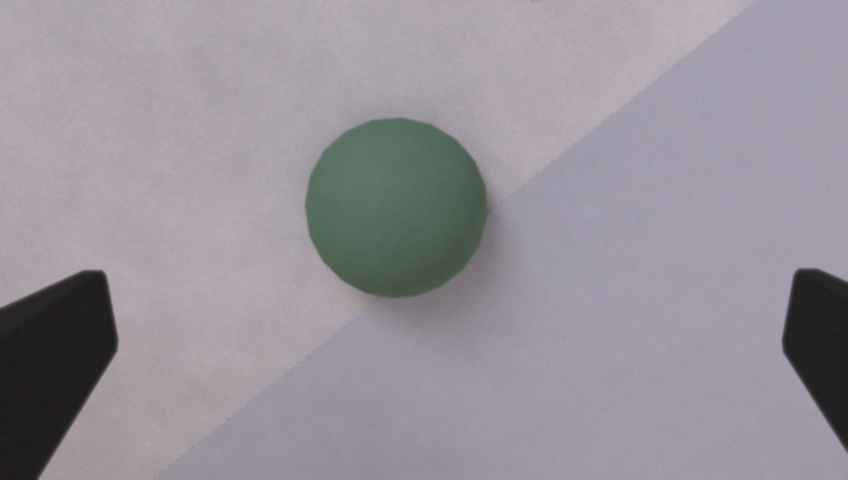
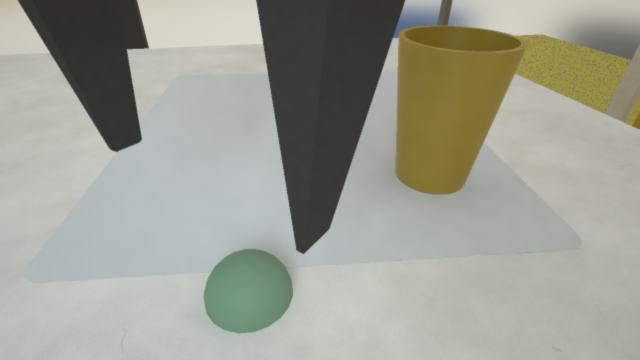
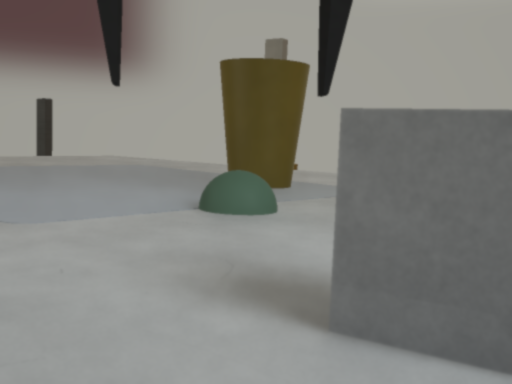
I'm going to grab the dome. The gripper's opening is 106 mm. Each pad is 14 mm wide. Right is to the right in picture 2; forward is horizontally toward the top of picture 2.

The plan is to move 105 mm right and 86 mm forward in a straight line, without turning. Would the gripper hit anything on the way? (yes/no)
no
